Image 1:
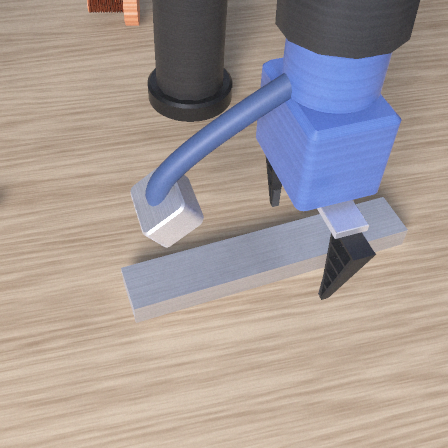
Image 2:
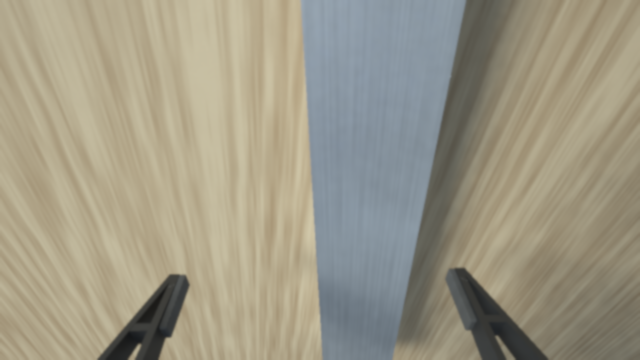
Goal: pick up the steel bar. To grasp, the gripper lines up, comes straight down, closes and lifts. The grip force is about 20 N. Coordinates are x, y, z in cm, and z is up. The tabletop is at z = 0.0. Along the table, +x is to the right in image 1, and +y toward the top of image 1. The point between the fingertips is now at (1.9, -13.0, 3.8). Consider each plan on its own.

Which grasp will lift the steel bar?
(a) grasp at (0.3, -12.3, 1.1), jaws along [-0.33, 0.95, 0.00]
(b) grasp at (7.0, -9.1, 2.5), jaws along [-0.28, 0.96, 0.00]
(a)

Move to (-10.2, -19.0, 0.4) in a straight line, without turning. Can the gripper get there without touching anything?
No

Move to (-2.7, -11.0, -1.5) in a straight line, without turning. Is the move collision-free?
No.
